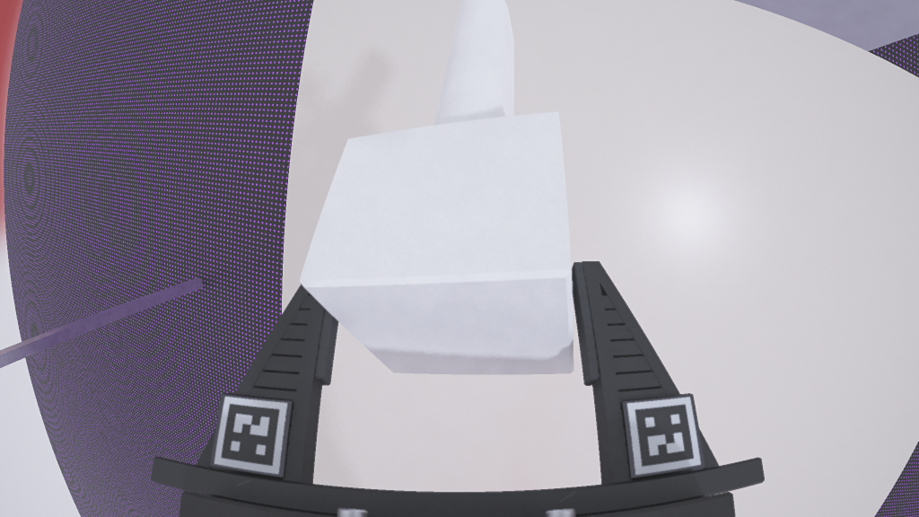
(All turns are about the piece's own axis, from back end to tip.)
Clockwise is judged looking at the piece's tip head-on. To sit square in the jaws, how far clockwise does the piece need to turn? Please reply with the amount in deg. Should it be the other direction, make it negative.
-14

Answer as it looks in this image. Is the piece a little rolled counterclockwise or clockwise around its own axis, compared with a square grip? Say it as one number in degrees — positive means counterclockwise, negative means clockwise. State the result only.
14

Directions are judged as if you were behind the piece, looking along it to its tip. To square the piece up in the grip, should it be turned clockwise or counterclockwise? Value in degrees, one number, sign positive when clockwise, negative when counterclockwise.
14
